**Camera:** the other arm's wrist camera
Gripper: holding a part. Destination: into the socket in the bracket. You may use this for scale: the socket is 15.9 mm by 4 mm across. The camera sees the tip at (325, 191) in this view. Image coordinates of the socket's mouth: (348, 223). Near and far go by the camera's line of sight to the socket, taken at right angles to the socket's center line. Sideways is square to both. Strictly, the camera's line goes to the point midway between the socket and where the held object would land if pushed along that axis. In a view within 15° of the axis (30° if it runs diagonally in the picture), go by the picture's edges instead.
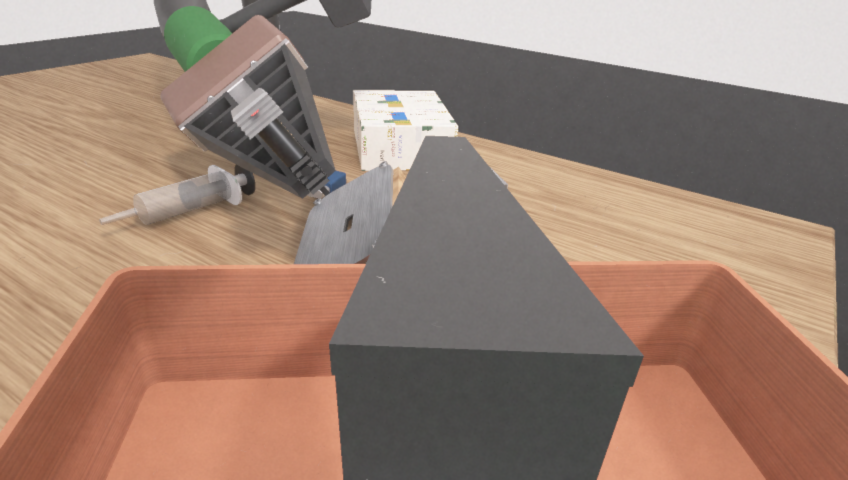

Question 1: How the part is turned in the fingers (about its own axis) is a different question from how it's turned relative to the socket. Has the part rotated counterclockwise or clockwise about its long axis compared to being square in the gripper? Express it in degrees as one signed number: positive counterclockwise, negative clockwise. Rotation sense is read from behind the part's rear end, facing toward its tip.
0.0
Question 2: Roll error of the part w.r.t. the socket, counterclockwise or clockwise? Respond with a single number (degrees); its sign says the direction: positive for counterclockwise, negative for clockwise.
20.5
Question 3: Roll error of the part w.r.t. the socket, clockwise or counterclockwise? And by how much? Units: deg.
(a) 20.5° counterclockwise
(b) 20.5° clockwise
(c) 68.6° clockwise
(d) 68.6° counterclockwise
a
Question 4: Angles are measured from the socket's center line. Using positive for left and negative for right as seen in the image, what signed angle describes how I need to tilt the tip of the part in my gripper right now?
4.3°
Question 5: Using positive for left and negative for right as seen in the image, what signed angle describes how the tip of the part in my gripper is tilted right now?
-4.3°
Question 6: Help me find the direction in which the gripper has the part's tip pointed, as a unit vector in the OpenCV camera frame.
[0.56, 0.69, 0.45]
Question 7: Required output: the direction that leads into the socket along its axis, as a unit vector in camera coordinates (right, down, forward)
[0.50, 0.74, 0.45]
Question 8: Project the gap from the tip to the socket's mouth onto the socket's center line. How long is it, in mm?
21.7 mm
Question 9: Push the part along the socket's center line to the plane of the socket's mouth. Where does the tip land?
(348, 222)
